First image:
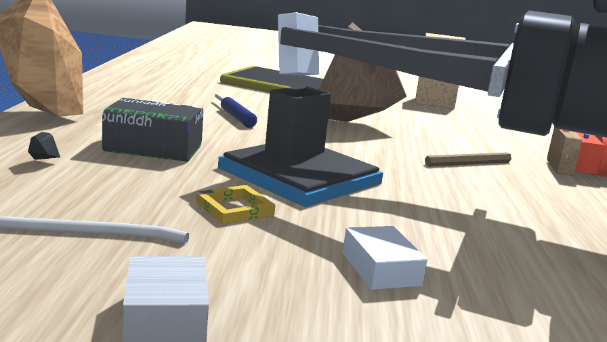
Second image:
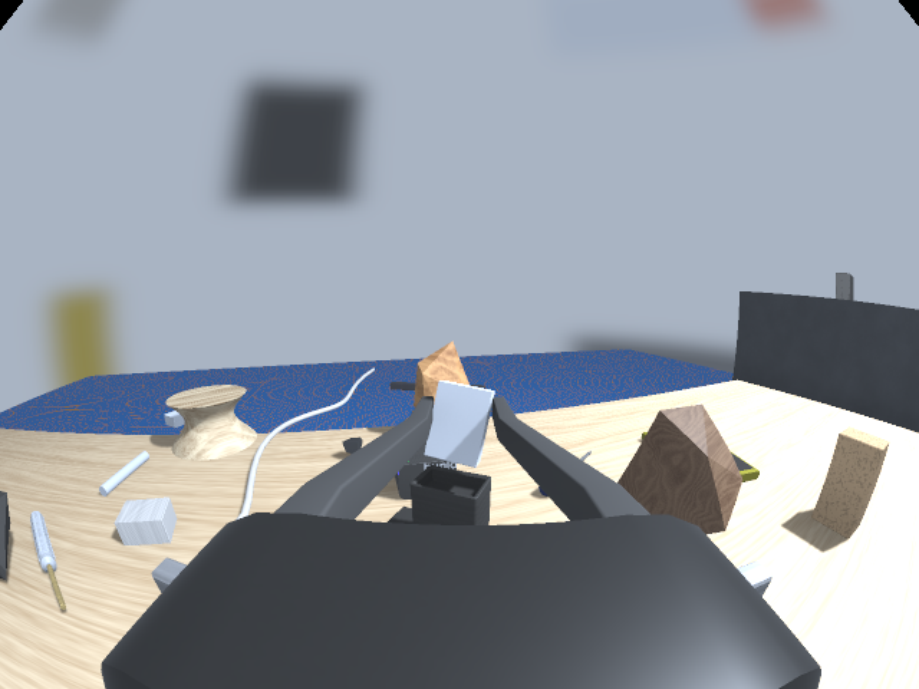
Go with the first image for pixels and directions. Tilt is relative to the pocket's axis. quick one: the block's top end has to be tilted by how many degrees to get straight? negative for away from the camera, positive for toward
+14.8°
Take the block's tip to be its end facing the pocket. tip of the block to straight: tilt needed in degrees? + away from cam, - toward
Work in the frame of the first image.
+14.8°
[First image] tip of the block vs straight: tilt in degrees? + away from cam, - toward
-14.8°
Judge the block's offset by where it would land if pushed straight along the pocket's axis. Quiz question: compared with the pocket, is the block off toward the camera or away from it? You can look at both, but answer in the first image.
Away from it
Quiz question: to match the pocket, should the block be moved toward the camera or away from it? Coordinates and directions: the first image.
Toward it
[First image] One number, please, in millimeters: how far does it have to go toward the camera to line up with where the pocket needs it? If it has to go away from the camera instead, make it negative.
+1.4 mm
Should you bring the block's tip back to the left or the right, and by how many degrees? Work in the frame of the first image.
The left, 7.3°
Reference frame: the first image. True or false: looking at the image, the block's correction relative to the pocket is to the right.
True
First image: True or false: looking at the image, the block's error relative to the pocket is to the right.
False
